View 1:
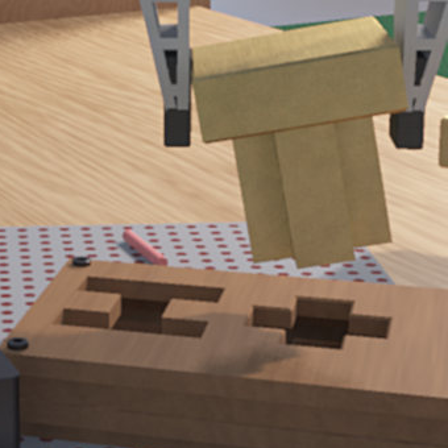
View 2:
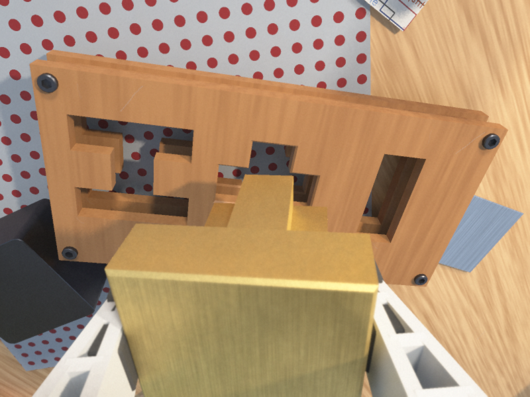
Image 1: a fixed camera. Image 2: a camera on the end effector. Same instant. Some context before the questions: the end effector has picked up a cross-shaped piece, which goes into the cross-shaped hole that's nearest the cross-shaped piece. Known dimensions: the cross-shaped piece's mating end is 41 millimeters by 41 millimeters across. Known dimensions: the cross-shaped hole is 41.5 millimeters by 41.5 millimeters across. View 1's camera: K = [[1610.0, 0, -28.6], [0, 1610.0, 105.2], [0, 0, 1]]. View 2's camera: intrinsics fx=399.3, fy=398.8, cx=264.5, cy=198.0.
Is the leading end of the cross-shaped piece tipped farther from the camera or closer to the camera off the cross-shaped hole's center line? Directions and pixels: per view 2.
Farther
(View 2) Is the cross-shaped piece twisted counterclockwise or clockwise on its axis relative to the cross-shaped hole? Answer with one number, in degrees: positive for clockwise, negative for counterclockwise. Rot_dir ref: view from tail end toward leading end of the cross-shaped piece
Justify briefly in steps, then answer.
Across its leading end, its midline runs from (216, 221) to (325, 226)
Matched to the cross-shaped hole, that would run from (216, 212) to (324, 234)
So it's rolled about 11° counterclockwise
Answer: -11
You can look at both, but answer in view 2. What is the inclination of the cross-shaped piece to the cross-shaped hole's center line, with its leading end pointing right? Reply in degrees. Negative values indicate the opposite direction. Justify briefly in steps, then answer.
Leading end at (270, 223)
50 mm back along its center line: (250, 330)
If it were straight, that would be at (284, 335)
The difference has a component of 33.1 px left
At about 3.75 px/mm, that's 33.1 / 3.75 = 8.8 mm
Its tail end leans asin(8.8 / 50) = 10° that way, so its leading end points right
Answer: 10
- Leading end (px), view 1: (320, 245)
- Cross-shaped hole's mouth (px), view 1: (317, 321)
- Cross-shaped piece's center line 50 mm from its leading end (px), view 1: (293, 84)
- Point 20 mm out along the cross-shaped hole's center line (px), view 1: (319, 259)
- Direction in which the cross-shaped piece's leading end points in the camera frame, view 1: [0.19, 0.97, 0.16]
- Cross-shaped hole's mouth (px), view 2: (265, 189)
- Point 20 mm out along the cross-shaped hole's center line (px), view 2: (269, 216)
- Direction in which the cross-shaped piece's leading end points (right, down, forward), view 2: [0.12, -0.51, 0.85]
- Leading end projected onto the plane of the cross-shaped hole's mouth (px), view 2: (265, 189)
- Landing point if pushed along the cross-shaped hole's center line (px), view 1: (317, 321)
